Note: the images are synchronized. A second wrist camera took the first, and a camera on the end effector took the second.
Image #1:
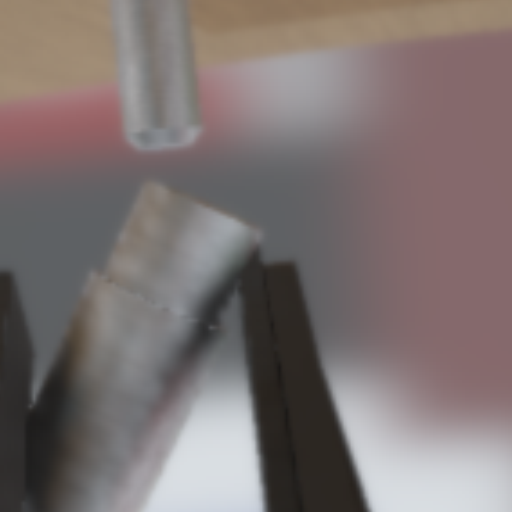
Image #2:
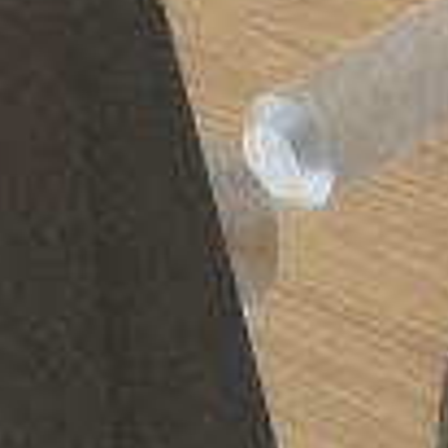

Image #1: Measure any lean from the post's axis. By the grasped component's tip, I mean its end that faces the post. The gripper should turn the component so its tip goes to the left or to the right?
So the tip goes to the left.

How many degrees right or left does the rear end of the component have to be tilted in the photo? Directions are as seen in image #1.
30° right.

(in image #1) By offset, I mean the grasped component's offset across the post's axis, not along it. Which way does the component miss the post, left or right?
right

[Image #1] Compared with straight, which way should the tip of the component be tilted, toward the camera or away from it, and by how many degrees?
Away from the camera, 2°

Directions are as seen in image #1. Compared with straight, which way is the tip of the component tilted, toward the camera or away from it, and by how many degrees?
Toward the camera, 2°
